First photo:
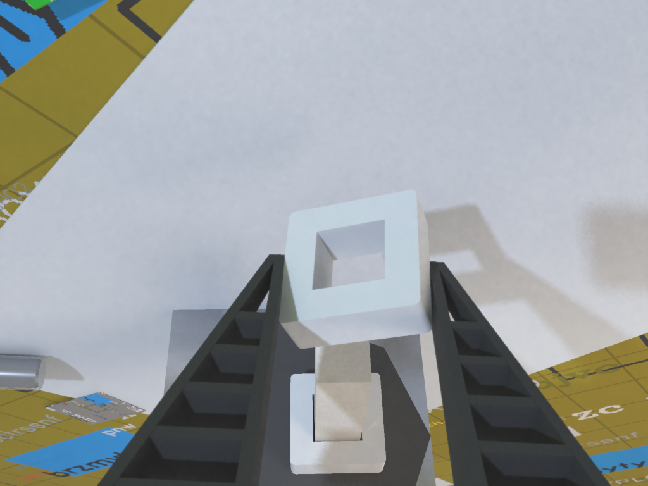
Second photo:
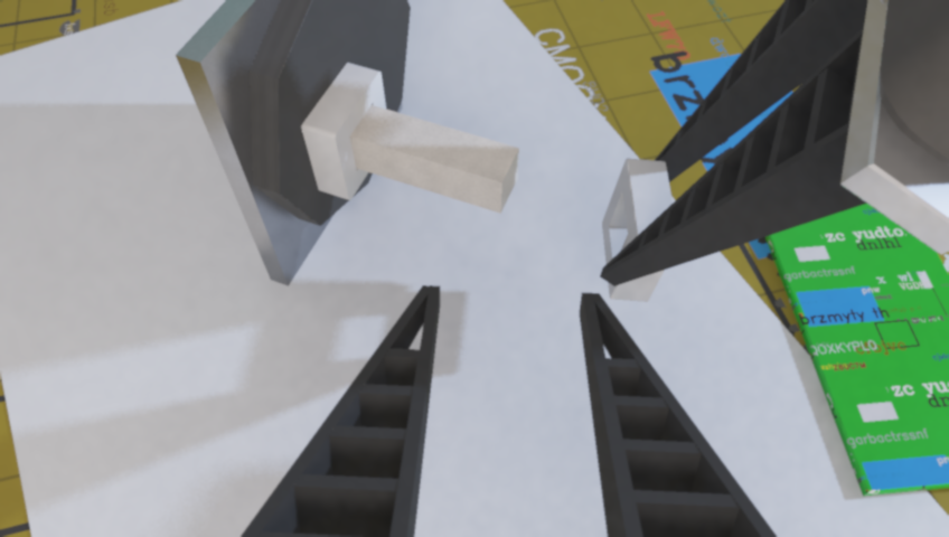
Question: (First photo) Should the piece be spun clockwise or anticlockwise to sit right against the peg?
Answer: anticlockwise

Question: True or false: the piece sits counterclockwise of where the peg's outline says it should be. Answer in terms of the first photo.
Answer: False.

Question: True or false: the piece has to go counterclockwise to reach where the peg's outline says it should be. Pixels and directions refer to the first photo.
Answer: True.

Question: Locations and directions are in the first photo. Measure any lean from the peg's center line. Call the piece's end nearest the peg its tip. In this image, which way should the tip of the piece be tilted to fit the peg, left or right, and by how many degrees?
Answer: Left, 21 degrees

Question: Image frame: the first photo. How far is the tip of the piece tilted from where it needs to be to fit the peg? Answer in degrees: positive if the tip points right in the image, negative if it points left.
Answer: +21°

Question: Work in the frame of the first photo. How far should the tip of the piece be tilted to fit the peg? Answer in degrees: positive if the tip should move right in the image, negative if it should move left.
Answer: -21°

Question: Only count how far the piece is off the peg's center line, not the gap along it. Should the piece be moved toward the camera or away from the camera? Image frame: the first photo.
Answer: toward the camera

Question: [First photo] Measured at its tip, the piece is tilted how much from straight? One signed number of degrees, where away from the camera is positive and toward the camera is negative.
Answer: -3°

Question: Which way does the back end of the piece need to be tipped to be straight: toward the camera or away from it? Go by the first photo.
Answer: The back end needs to be tipped toward the camera.

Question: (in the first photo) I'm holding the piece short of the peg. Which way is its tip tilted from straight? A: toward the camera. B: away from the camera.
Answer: A

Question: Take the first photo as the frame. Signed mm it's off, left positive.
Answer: -3.2 mm

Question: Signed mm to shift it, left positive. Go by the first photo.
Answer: 3.2 mm
